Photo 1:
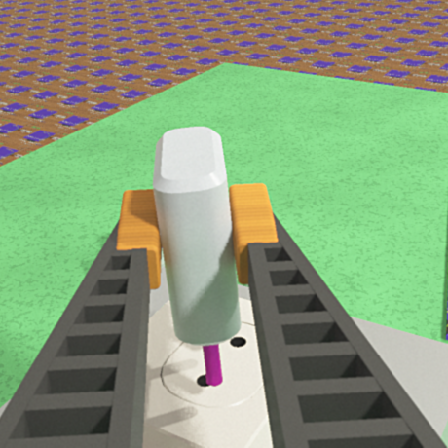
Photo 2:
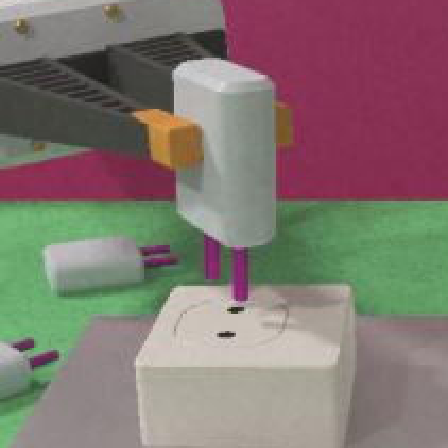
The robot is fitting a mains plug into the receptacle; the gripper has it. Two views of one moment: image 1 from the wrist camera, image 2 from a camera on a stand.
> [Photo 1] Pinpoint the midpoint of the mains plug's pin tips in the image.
[213, 359]
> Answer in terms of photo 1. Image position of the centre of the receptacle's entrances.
[222, 360]
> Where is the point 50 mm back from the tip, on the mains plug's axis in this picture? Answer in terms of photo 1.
[193, 197]
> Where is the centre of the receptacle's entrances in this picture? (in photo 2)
[231, 322]
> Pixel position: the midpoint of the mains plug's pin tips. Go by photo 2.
[226, 289]
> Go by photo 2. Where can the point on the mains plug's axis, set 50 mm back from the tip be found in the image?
[223, 116]
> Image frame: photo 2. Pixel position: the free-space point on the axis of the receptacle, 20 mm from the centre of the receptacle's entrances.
[226, 253]
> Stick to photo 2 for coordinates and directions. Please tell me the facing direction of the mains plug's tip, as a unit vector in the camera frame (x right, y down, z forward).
[0.05, 0.95, 0.30]
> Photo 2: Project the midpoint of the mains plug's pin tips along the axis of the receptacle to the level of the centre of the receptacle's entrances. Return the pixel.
[227, 312]
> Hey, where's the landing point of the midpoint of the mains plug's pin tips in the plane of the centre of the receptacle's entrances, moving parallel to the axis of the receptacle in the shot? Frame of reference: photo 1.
[215, 379]
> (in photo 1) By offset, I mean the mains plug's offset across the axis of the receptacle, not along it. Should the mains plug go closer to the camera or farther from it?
Farther
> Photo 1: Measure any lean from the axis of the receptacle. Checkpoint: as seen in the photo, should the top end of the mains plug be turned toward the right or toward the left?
right
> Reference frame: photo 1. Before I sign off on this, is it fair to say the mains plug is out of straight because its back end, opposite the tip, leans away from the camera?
Yes
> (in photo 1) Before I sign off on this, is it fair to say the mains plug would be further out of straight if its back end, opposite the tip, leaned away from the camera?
Yes
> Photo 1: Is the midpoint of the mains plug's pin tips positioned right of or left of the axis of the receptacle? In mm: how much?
Left, 3 mm
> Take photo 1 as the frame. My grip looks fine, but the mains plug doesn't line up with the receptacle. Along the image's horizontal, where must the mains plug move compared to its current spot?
To the right of it.
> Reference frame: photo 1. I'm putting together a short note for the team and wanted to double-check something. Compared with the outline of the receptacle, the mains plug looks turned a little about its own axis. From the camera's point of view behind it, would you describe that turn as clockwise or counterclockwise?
Counterclockwise
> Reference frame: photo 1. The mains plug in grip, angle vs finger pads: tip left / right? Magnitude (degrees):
Right, 4 degrees
